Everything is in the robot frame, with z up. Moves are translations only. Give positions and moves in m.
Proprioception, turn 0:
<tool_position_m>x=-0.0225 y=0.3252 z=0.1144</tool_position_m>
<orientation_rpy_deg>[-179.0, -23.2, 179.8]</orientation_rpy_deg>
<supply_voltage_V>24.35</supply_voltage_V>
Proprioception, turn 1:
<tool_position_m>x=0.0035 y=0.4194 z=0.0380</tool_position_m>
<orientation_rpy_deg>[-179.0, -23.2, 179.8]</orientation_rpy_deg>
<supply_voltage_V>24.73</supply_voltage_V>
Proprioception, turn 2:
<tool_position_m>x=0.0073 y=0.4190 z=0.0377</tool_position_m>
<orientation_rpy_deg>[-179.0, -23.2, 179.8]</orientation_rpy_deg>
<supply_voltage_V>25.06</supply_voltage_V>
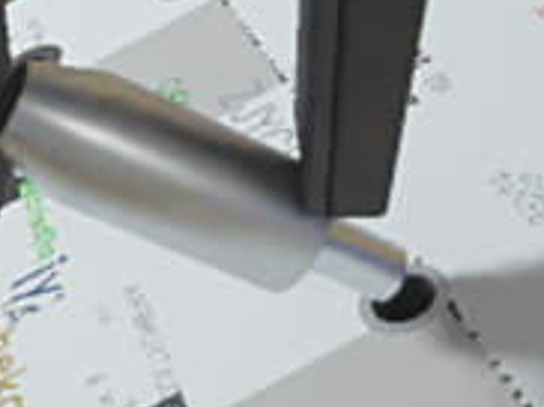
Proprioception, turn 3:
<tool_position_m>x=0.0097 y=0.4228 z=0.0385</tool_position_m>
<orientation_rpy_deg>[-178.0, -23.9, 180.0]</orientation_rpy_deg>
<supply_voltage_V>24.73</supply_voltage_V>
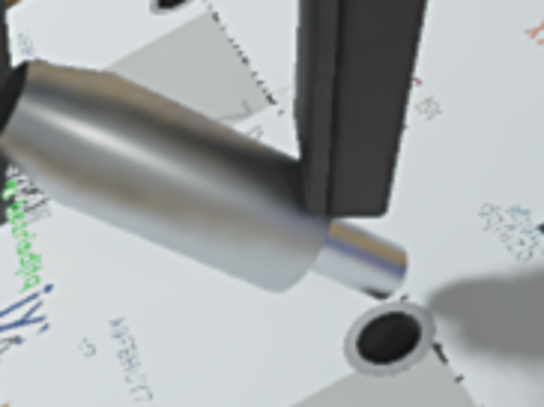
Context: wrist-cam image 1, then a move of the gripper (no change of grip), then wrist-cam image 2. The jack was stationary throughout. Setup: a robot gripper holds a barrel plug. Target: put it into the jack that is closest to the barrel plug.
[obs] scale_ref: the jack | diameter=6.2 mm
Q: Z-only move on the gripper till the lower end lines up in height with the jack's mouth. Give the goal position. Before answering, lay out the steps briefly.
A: Now at x=0.0097 y=0.4228 z=0.0385
Move by x=0.0000 y=0.0000 z=-0.0037
x: 0.0097 + 0.0000 = 0.0097
y: 0.4228 + 0.0000 = 0.4228
z: 0.0385 - 0.0037 = 0.0348
Answer: x=0.0097 y=0.4228 z=0.0348
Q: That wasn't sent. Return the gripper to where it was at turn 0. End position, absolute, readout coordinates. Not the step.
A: x=-0.0225 y=0.3252 z=0.1144
